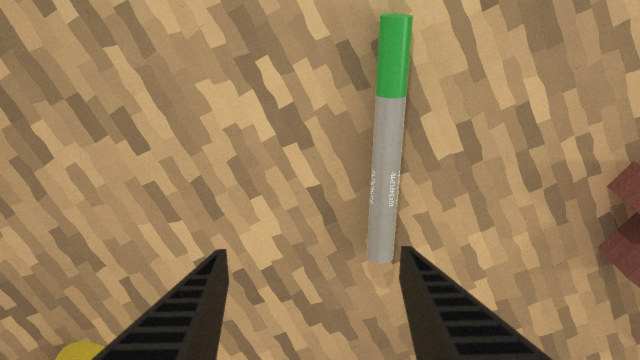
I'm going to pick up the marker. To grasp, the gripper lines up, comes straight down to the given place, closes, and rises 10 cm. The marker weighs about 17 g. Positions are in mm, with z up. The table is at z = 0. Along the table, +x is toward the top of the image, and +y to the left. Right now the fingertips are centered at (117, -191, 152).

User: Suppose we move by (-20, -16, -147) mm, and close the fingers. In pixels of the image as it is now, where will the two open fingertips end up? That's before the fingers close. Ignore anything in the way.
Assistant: (295, 147) and (383, 146)

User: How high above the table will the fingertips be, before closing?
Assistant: 5 mm

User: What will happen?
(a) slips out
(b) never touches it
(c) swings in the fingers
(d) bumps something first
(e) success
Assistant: d
